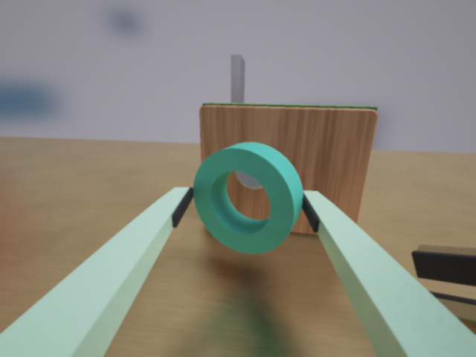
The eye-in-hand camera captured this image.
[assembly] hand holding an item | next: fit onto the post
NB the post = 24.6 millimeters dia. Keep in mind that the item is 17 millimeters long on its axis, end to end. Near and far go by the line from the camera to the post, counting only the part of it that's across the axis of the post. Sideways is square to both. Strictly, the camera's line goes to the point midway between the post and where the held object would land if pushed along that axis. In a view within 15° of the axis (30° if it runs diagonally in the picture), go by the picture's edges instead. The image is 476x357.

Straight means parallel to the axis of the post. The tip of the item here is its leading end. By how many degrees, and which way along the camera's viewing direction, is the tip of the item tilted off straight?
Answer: 6.4° toward the camera

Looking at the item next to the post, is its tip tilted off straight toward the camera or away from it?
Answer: Its tip is tilted off toward the camera.

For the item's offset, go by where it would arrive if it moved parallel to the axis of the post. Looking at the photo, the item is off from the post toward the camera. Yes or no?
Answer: No

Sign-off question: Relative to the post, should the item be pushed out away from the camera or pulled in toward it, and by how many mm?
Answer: In toward the camera, 3.8 mm

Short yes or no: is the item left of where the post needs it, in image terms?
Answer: No

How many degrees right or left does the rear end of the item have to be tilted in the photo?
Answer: 12.4° right.
